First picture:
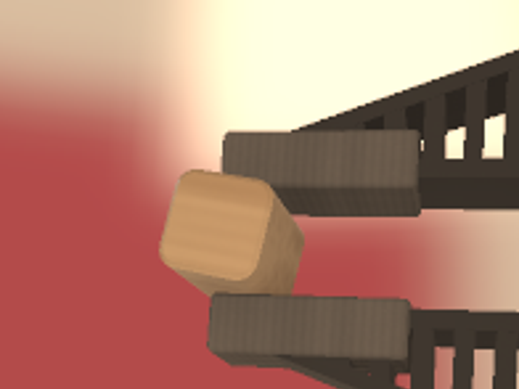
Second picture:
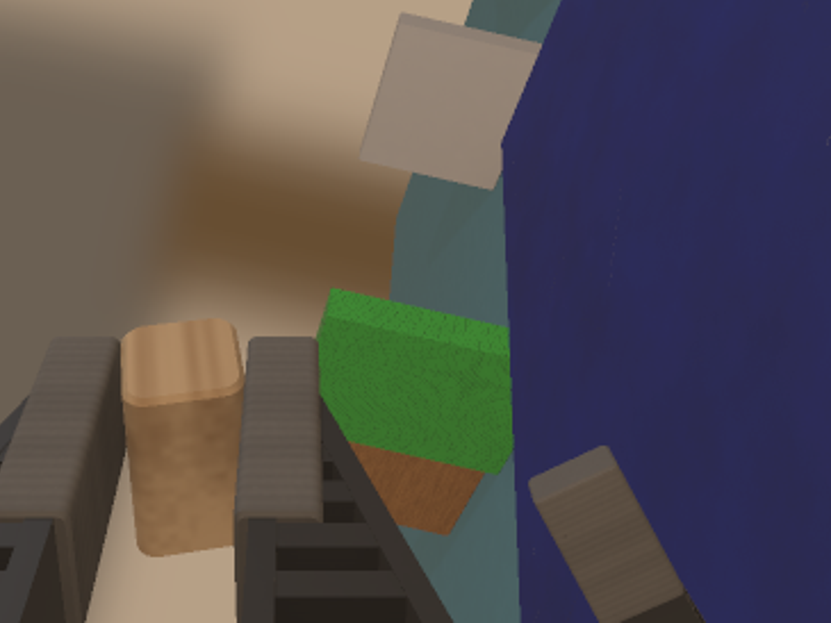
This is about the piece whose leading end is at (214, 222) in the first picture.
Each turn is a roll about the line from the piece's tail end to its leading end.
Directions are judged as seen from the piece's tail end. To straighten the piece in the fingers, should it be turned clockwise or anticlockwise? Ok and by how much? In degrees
Clockwise, 10 degrees
